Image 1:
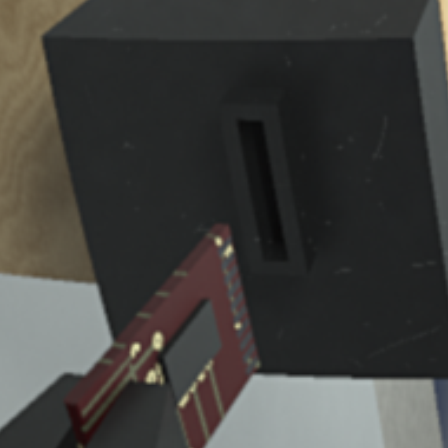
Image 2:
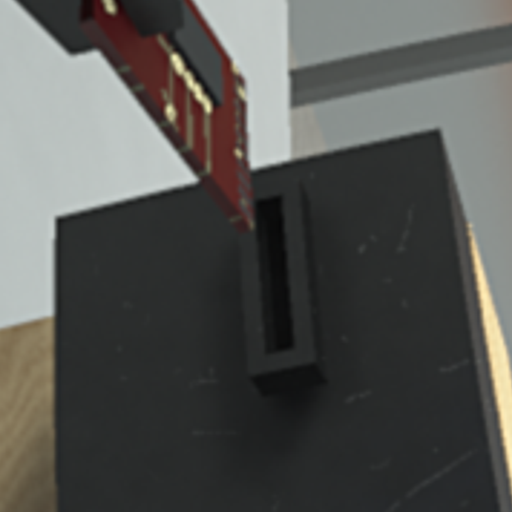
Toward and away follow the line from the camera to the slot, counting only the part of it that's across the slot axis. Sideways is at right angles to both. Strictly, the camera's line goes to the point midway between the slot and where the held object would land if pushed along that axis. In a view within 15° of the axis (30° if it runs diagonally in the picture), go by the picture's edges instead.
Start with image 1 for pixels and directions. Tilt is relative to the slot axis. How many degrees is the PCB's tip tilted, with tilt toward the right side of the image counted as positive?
6°
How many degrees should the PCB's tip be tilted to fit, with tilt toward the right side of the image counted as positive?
-6°
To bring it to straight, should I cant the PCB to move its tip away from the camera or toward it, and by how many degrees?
Tip away from the camera, 4°
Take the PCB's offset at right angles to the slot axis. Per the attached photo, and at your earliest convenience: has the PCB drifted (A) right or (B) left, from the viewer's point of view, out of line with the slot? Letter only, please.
A
